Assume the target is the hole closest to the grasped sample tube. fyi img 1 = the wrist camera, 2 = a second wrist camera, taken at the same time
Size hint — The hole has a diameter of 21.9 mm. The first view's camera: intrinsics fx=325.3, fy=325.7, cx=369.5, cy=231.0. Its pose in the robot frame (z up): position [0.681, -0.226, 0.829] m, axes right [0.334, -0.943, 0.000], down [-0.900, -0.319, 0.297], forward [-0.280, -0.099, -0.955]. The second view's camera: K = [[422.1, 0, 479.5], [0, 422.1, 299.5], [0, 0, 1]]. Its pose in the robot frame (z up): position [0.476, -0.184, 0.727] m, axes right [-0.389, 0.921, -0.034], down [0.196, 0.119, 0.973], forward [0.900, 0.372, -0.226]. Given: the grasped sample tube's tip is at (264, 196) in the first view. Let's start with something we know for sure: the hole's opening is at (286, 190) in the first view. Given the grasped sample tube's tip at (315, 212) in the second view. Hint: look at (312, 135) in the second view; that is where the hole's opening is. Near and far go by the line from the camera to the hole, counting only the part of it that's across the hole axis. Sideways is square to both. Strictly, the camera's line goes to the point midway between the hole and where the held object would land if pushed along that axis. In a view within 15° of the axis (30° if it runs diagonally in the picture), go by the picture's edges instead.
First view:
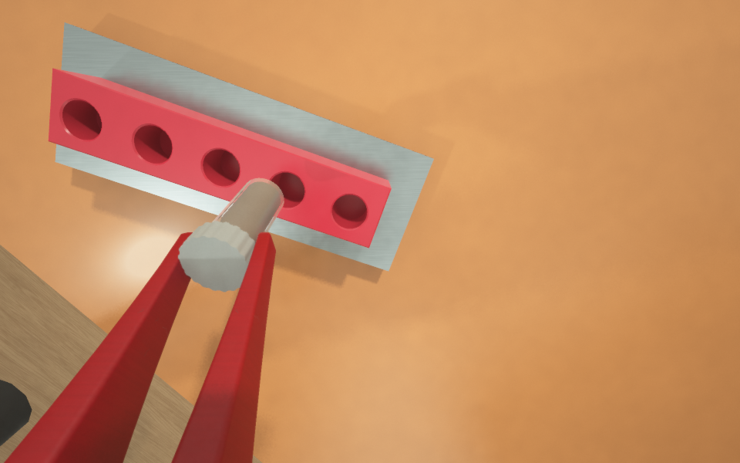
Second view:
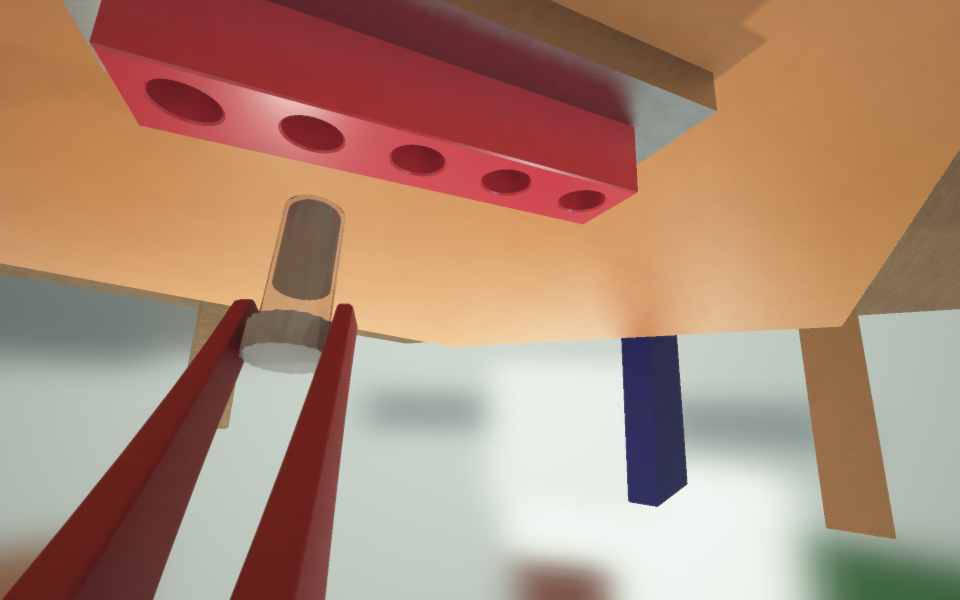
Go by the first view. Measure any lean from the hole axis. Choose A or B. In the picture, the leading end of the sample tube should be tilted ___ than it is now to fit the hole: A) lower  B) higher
A

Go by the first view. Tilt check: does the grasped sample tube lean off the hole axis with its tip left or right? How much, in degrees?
Right, 3°

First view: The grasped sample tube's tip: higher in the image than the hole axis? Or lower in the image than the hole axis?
Higher

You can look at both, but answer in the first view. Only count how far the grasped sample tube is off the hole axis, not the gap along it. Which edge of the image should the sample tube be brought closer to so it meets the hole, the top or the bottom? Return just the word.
bottom
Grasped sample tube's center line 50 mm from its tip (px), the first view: (222, 254)
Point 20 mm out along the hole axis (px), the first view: (277, 197)
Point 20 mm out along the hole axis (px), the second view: (306, 184)
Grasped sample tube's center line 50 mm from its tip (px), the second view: (292, 339)
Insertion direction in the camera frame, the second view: [0.03, -0.97, 0.23]
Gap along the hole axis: 0.0297 m
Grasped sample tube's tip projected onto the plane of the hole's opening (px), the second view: (325, 140)
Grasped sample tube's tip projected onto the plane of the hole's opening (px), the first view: (279, 186)
